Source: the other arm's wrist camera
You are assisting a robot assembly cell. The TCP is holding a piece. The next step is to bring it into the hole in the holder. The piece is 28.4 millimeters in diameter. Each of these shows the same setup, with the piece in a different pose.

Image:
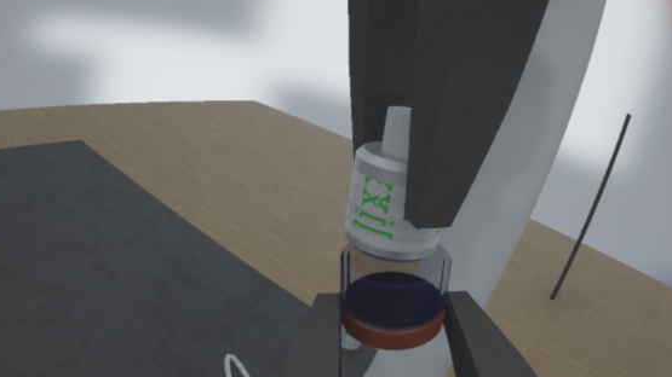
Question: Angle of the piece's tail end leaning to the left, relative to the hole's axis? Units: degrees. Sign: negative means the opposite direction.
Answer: -7

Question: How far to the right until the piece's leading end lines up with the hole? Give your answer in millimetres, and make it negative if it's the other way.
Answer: +2.2

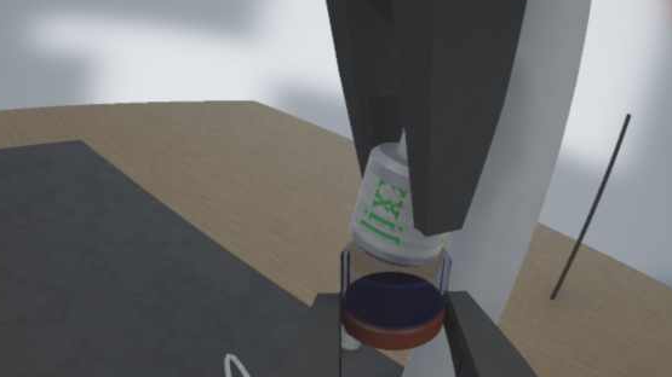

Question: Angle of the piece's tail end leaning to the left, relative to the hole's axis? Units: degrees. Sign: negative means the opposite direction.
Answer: -14

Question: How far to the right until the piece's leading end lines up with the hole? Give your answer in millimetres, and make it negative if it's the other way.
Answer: +1.2

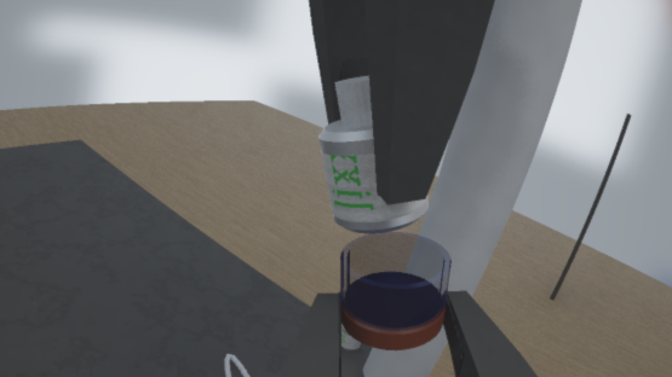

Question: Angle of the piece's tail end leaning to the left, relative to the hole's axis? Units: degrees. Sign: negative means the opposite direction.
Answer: +9

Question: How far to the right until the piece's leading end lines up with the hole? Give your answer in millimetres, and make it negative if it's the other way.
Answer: +4.9

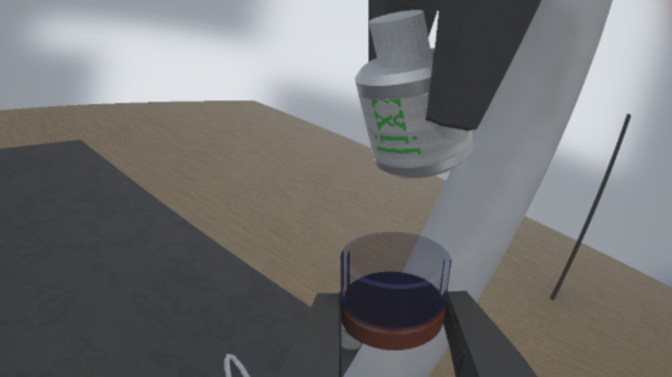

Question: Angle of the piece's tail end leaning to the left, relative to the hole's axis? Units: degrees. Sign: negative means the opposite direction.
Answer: +13

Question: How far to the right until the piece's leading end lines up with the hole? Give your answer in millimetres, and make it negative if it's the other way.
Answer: -6.7

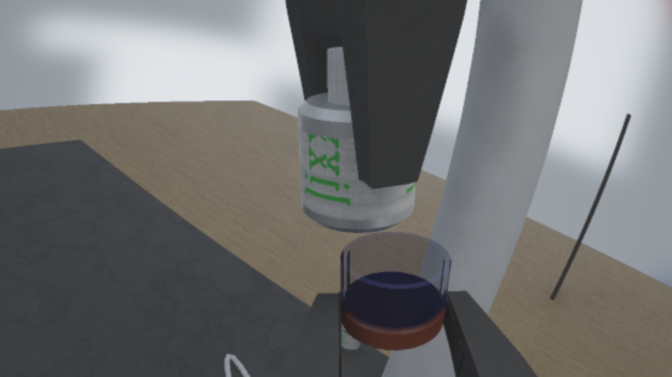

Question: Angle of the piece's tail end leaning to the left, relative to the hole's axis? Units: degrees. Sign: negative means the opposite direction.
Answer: 0

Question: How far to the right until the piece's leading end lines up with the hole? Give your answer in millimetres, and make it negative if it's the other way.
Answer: +11.1

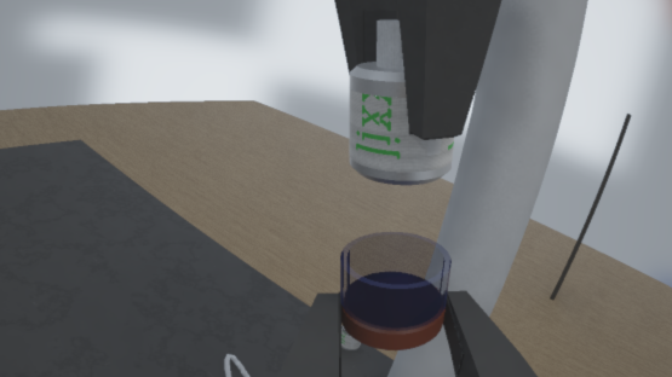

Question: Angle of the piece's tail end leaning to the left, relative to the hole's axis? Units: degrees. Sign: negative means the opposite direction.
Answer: 0

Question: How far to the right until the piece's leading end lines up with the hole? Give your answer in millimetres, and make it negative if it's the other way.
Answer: 0.0

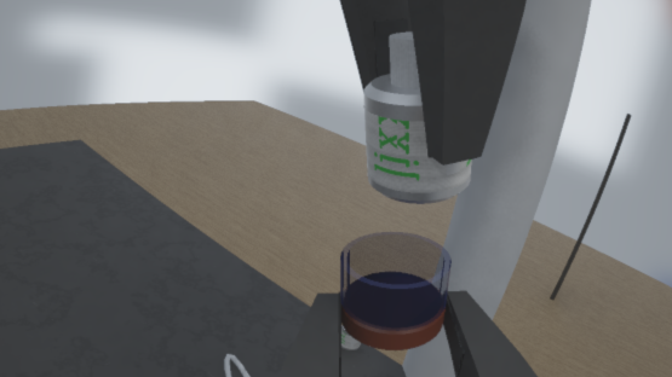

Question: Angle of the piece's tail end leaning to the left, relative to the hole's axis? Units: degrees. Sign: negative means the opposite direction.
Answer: +3

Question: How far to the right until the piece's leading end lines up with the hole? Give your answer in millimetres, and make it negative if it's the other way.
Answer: -5.4

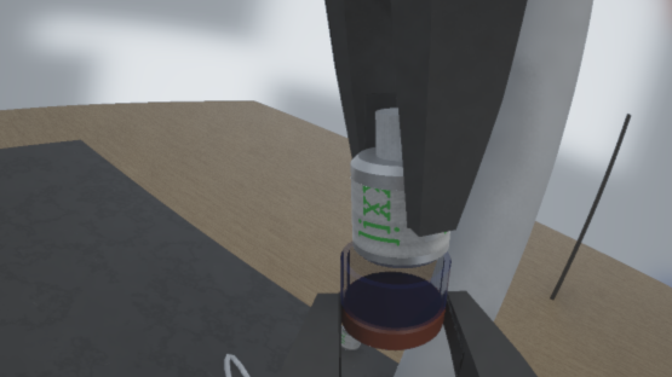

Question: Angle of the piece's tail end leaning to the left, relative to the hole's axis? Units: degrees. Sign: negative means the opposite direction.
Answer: +2

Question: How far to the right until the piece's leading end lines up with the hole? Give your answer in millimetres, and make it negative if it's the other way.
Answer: -1.3
